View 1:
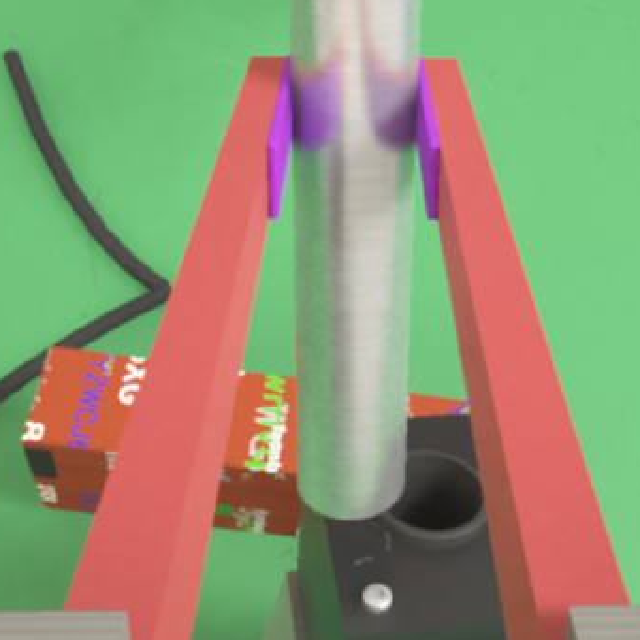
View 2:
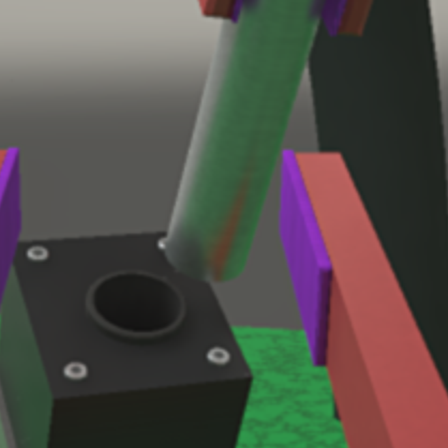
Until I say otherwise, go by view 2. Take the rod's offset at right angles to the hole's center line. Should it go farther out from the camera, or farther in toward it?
Farther in toward the camera, 9.6 mm.

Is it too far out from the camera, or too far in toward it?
Too far out from the camera, 9.6 mm.

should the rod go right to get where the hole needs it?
no

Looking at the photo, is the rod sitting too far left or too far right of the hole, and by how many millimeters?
Too far right, 11.5 mm

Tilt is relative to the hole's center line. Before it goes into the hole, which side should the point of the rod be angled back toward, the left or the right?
It should be angled back toward the right.

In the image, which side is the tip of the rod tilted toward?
Left

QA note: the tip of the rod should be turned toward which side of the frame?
Right
